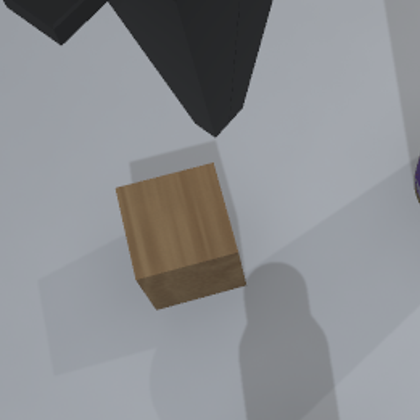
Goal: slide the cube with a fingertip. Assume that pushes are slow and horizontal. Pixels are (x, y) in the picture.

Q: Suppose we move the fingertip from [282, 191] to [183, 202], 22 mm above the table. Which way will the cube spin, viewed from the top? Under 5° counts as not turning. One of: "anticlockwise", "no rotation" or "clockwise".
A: anticlockwise
